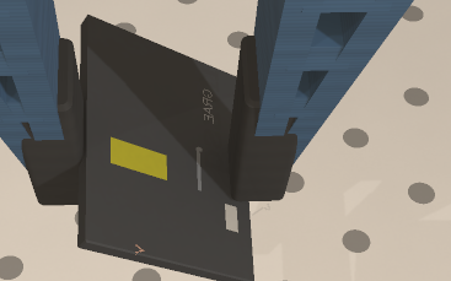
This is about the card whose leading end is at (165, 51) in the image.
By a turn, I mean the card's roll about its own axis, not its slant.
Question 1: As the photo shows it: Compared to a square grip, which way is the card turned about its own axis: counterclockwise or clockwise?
Clockwise
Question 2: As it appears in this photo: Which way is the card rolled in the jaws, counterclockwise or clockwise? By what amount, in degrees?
Clockwise, 31.7°
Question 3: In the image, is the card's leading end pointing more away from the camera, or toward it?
Away
